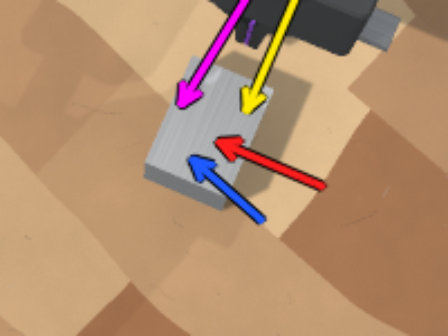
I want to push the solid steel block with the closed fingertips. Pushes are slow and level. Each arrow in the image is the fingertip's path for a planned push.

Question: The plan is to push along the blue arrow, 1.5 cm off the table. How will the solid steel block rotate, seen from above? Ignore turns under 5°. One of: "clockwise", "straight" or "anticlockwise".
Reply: clockwise
